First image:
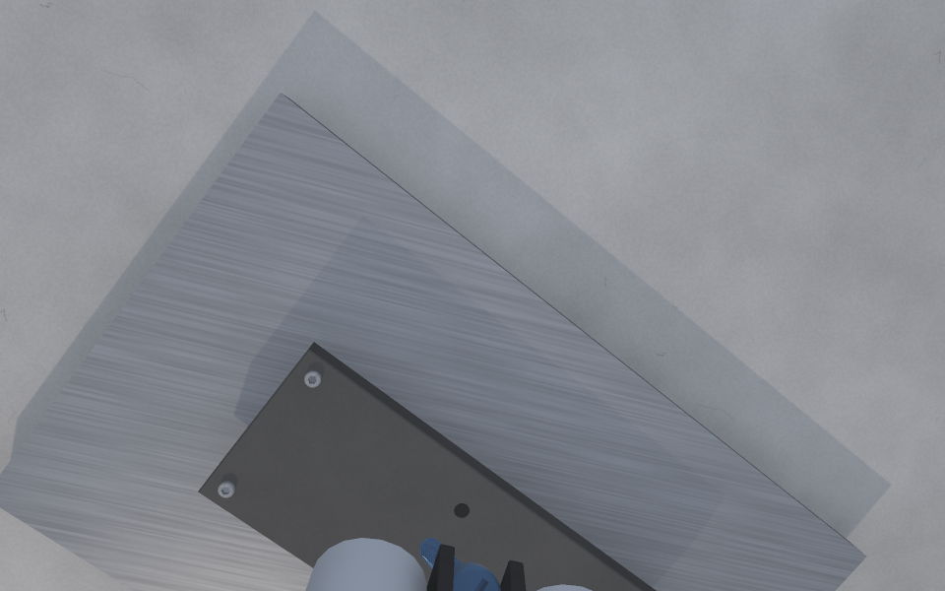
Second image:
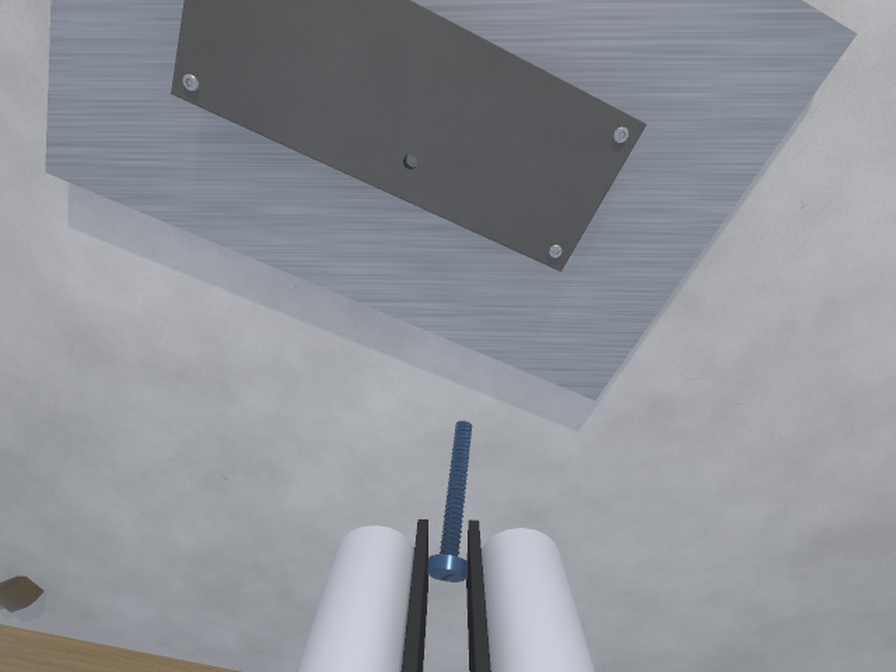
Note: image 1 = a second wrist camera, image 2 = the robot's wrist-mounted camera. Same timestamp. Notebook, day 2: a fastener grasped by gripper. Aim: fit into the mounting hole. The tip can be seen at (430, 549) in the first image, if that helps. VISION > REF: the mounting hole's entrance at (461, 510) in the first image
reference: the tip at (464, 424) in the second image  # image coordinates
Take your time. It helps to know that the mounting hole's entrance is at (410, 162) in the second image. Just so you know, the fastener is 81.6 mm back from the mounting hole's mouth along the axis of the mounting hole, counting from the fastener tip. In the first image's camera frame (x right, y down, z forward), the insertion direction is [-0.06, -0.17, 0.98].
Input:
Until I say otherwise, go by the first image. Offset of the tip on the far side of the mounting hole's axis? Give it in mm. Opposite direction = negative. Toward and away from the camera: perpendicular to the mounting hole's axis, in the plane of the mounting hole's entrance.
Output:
-40
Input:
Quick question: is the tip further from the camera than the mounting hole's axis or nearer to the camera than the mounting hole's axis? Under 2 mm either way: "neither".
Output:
nearer
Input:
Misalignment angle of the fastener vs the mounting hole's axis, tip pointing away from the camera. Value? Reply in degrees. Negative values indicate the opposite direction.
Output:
20
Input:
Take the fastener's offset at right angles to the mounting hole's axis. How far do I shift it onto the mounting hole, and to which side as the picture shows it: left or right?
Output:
6 mm to the right
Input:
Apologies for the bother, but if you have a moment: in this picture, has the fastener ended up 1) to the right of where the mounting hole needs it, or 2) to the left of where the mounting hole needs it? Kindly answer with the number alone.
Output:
2
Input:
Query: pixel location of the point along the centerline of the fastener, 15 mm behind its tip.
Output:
(453, 575)
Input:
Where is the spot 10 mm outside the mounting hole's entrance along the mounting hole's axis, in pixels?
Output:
(463, 530)
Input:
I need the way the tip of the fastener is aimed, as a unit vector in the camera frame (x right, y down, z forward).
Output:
[-0.23, 0.19, 0.95]
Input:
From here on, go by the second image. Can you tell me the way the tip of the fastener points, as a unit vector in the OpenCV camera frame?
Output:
[0.12, -0.74, 0.66]
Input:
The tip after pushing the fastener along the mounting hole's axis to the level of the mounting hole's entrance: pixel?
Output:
(466, 275)
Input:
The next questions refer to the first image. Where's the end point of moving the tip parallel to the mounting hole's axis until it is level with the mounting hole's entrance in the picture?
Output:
(429, 371)
